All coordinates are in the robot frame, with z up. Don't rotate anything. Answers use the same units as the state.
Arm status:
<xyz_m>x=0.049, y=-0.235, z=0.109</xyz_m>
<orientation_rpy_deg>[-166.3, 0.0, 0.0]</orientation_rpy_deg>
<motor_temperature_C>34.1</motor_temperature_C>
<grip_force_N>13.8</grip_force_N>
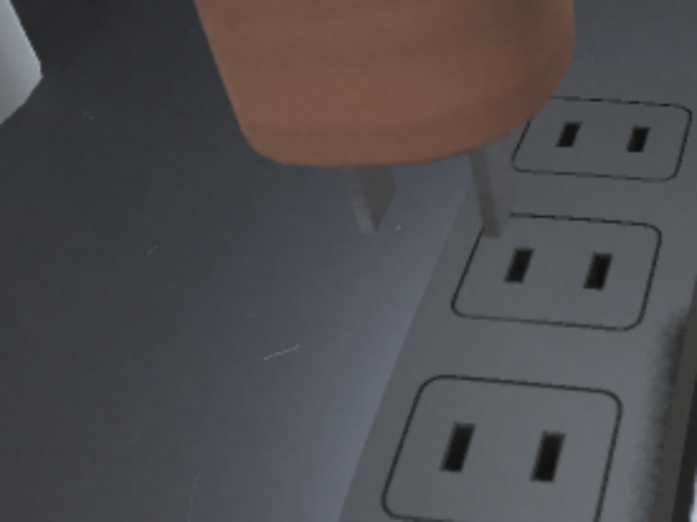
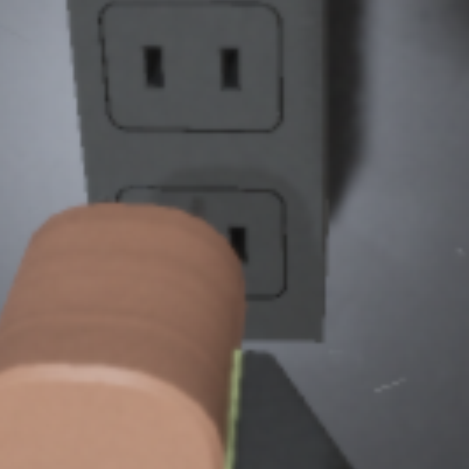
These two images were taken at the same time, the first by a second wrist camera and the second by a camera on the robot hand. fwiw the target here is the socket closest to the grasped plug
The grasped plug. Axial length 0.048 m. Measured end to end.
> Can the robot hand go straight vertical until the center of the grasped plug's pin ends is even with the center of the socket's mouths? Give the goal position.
x=0.049, y=-0.235, z=0.066
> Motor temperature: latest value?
34.1 C
